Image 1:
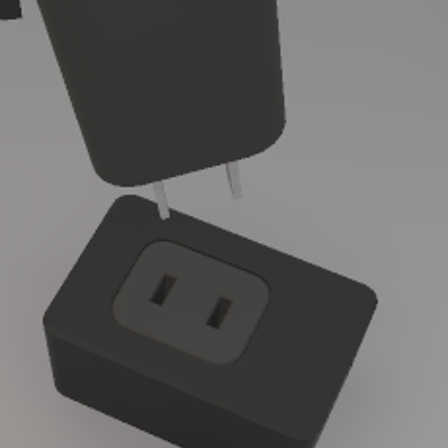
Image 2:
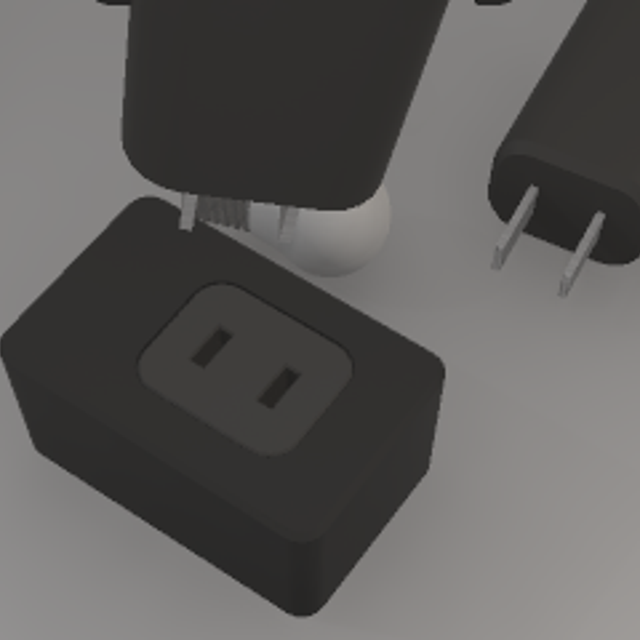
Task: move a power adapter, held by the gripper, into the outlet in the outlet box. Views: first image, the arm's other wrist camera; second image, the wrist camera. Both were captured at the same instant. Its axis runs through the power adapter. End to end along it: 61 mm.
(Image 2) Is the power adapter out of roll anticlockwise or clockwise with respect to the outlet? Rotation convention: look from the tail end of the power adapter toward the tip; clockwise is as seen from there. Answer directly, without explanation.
anticlockwise
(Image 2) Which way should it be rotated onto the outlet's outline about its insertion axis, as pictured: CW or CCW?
CW
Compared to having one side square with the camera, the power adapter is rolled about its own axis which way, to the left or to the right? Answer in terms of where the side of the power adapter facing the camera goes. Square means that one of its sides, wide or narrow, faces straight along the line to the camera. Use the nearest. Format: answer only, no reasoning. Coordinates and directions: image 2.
right
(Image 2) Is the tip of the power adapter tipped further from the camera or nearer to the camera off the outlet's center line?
further
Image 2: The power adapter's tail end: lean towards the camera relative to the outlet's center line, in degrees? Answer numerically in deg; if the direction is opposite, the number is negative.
+5
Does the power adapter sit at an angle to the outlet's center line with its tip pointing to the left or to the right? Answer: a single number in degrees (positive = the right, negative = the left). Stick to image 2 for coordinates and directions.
-10
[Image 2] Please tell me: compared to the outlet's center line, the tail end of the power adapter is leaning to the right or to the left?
right
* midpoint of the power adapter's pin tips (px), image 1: x=198, y=196
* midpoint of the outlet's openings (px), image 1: x=191, y=300
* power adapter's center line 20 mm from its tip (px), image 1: x=180, y=107
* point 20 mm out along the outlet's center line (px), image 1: x=196, y=239
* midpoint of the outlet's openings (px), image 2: x=244, y=366
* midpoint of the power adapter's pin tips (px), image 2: x=235, y=216
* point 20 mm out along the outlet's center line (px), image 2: x=238, y=279
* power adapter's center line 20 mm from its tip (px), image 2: x=259, y=107
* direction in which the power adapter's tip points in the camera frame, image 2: [-0.18, 0.31, 0.93]
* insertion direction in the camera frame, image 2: [0.00, 0.39, 0.92]
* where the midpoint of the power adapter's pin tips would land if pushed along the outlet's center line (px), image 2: x=246, y=365
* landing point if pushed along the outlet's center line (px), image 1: x=190, y=301
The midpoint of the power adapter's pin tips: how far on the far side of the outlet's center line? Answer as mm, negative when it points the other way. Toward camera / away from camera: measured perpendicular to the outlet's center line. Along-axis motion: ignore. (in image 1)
-0.2
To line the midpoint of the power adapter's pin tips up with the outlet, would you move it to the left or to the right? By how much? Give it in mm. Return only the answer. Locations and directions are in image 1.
right, 0.2 mm
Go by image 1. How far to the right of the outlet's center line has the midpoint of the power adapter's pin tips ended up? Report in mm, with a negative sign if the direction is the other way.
-0.2
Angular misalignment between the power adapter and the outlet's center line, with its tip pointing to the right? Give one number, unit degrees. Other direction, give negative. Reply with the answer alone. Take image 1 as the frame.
+11
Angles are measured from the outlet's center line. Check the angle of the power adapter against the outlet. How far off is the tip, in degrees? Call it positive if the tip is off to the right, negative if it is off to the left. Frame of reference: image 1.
+11°
